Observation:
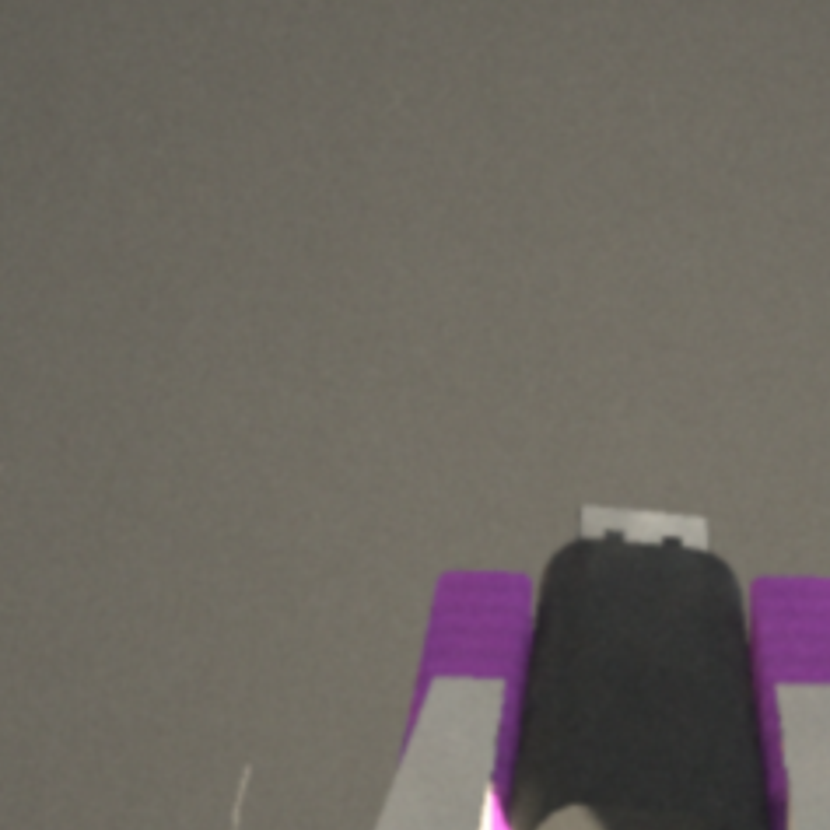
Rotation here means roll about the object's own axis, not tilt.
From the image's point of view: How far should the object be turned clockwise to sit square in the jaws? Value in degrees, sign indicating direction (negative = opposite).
-5

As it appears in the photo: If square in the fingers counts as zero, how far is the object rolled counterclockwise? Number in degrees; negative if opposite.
-5

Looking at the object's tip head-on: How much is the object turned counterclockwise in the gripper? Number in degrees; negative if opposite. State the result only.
5

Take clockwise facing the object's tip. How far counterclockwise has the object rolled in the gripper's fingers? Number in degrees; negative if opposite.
5
